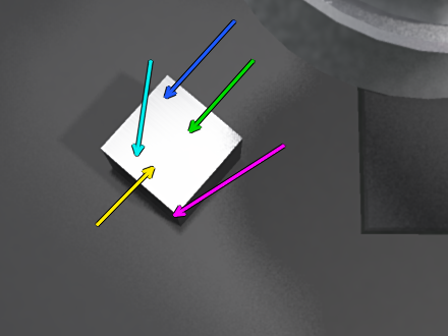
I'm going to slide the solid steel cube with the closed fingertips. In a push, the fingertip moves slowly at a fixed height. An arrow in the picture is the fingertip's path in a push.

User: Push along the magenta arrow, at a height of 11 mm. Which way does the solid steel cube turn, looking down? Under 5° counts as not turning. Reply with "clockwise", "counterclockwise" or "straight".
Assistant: clockwise
